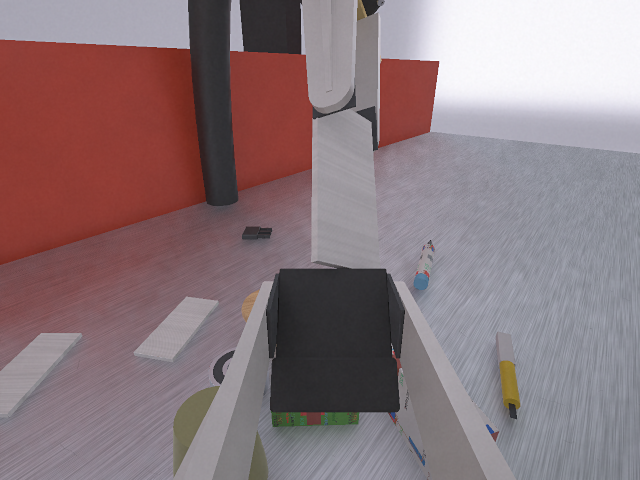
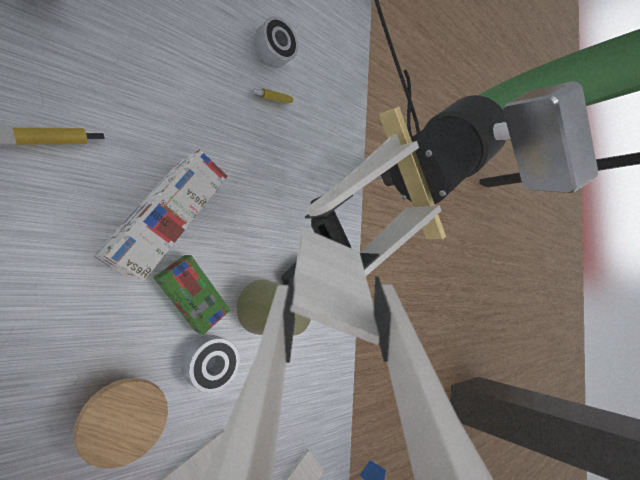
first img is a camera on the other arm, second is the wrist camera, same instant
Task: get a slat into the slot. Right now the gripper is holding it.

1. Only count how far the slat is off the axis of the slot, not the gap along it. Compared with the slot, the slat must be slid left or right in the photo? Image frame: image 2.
Right

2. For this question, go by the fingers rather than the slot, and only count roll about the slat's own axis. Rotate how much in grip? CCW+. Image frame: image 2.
+25°

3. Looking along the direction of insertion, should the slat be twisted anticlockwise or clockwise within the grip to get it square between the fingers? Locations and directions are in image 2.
anticlockwise

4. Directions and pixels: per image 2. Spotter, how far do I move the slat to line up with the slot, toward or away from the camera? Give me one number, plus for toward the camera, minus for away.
-6.8 mm

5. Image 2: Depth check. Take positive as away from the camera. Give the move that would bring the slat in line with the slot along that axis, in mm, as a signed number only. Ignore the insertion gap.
+6.8

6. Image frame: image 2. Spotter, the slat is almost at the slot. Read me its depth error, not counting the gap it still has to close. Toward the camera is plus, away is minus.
+6.8 mm

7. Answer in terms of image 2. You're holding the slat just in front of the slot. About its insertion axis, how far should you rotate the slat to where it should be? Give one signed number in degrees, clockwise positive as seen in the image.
+40°
